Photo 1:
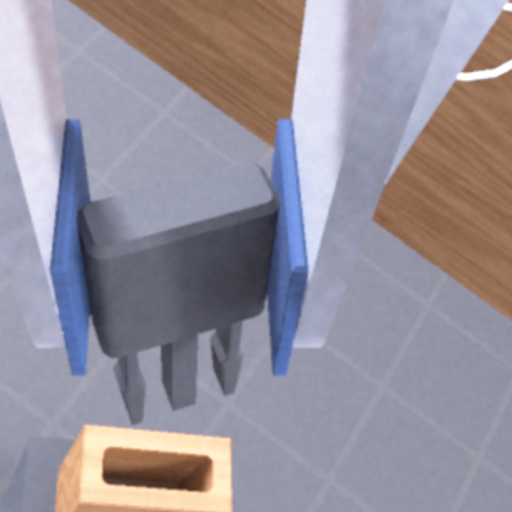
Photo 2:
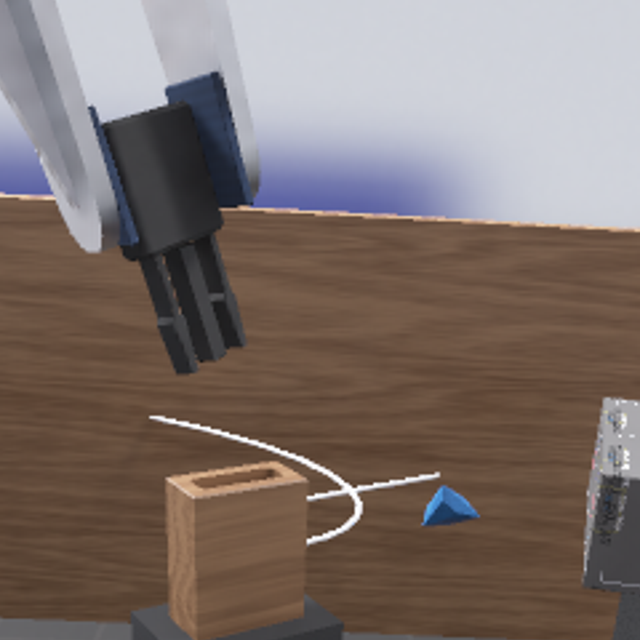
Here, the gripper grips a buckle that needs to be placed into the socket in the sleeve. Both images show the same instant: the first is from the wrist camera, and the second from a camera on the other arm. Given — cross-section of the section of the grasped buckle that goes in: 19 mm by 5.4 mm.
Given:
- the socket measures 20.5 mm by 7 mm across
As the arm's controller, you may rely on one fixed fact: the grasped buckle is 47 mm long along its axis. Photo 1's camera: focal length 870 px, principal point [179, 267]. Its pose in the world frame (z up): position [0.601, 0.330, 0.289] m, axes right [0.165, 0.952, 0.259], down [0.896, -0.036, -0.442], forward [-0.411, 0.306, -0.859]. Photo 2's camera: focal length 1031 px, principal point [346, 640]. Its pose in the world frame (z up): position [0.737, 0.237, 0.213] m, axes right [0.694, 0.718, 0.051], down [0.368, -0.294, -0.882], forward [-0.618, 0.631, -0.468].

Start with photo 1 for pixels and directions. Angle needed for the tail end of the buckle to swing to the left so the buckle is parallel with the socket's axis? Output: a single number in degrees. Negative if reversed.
-15
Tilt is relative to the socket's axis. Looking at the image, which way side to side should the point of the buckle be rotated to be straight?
Left
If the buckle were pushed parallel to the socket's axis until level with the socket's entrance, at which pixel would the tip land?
[143, 437]
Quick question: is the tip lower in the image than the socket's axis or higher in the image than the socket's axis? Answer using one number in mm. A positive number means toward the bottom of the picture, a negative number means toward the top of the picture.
-5.8
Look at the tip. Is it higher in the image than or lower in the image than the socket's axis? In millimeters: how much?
Higher, 5.8 mm
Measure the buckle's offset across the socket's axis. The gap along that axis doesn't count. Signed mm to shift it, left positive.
-2.8 mm
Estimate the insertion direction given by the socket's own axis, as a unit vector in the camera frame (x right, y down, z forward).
[-0.26, 0.44, 0.86]
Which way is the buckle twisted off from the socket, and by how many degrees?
Counterclockwise, 19°
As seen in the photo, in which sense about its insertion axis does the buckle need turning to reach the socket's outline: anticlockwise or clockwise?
clockwise
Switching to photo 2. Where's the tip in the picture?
[212, 359]
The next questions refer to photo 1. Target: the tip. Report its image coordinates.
[178, 394]
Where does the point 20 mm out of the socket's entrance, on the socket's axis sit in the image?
[188, 439]
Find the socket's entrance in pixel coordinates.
[158, 469]
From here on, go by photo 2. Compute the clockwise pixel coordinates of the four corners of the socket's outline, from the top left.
[187, 479], [270, 466], [286, 476], [201, 489]
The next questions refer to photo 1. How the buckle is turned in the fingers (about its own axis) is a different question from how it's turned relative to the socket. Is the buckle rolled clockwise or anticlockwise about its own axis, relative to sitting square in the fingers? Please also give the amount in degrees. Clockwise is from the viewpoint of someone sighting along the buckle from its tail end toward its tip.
Anticlockwise, 19°
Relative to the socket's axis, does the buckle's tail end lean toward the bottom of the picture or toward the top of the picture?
Up
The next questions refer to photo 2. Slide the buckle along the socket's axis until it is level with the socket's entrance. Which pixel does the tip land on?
[213, 471]
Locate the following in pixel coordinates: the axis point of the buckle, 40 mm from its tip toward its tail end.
[148, 155]
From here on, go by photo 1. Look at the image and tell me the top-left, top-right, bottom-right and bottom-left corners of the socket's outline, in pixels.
[103, 445], [213, 455], [213, 493], [100, 484]
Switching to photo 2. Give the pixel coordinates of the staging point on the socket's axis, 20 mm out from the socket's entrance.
[237, 386]
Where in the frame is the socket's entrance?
[237, 477]
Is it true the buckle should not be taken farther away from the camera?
Yes
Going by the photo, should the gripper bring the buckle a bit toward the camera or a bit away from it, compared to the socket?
A bit toward the camera, 3.7 mm.
